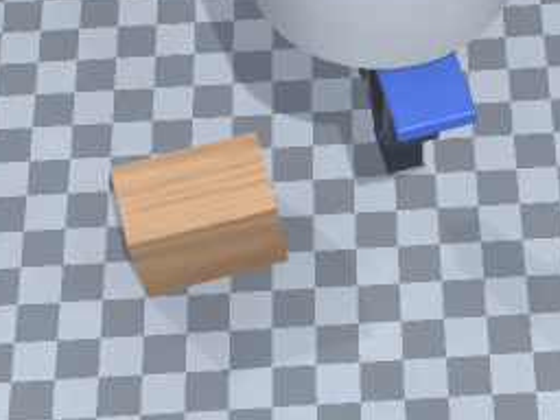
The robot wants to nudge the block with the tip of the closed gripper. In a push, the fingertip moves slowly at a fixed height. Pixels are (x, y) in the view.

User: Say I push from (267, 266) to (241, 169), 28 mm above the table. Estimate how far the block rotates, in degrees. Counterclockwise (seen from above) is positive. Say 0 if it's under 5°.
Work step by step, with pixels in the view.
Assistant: In the view, it goes mostly up.
The center of mass is at (201, 215). Projected to the push's height, it's at (196, 201).
The push's line passes right of the center of mass.
Pushing up, right of the center of mass, turns it counterclockwise.
Answer: 51
